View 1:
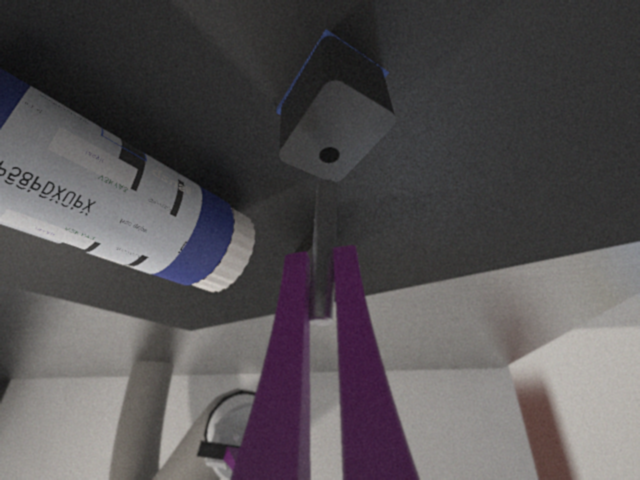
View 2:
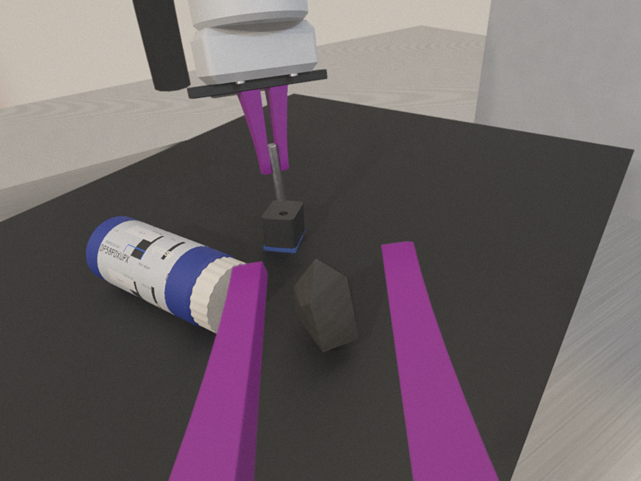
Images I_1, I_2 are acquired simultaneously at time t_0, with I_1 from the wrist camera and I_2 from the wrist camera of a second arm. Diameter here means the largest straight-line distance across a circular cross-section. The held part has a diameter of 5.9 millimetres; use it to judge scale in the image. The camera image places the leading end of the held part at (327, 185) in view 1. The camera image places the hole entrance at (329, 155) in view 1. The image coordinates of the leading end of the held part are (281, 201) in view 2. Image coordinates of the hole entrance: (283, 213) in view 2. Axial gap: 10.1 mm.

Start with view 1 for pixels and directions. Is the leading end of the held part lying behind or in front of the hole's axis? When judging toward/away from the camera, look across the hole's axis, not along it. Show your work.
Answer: View 1: tip at (327, 185), hole at (329, 155)
View 2: tip at (281, 201), hole at (283, 213)
Let g be the gap along the axis, d the offset away from view 1's camera, and s the offset to the right in view 1
s ≈ -1.3 mm
In view 1 it looks 8.3 mm out along the axis: 0.67 g + 0.74 d + 0.01 s = 8.3
In view 2 it looks 8.0 mm out along the axis: 0.9 g - 0.42 d + 0.14 s = 8.0
Solving: g = 10.1 mm, d = 2.1 mm
Final answer: Behind
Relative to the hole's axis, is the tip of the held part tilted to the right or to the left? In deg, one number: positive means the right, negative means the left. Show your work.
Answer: Tip at (327, 185)
30 mm back along its center line: (322, 280)
If it were straight, that would be at (333, 277)
The difference has a component of 11.8 px to the left
At about 4.13 px/mm, that's 11.8 / 4.13 = 2.9 mm
Its tail end leans asin(2.9 / 30) = 6° that way, so its tip points to the right
Final answer: 6
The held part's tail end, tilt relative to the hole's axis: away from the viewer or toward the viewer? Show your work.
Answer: If it were straight, the held part would be seen about 47° from end-on
It's seen about 50° from end-on
Its tail end leans 50 - 47 = 3° away from the viewer, so its tip points toward the viewer
Final answer: Away
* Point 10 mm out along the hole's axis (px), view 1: (331, 179)
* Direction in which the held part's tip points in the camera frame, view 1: [0.05, -0.86, 0.51]
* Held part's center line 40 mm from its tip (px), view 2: (271, 145)
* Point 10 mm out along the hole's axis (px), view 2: (282, 200)
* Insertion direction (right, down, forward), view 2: [0.04, 0.87, 0.50]
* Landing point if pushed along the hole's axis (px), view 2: (282, 214)
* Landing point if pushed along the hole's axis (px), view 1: (325, 160)
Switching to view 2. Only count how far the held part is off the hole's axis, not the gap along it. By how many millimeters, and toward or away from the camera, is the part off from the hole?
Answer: 2.3 mm toward the camera.
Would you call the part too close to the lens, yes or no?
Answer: Yes
